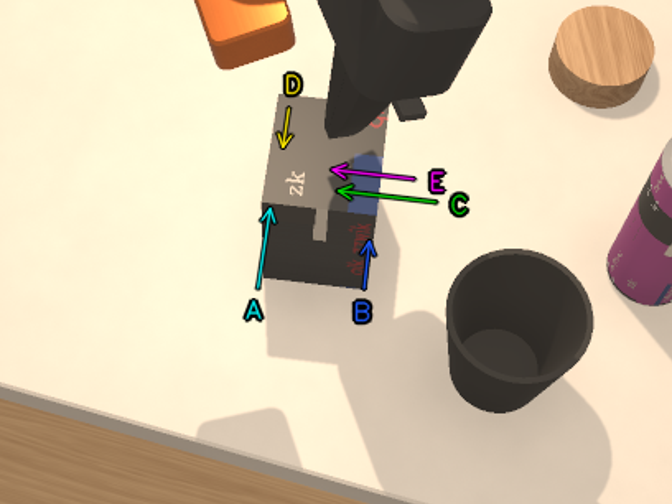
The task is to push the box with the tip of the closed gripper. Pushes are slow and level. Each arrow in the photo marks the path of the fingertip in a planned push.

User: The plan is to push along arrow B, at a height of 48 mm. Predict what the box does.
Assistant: It slides, and turns counterclockwise by about 25° (seen from above).
